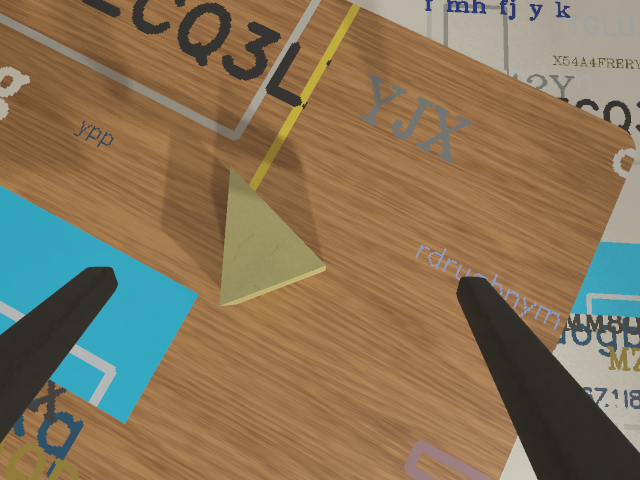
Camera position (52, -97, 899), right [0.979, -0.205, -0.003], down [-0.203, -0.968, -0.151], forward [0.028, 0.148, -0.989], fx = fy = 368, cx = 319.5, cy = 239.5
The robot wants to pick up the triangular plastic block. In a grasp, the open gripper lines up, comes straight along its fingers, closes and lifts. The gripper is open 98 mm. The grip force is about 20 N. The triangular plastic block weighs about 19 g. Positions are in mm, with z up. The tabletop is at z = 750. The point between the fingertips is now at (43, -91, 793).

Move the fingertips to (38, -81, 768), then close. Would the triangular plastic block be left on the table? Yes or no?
No

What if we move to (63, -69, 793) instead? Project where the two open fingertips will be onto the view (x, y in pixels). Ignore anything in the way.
(173, 189) and (504, 197)
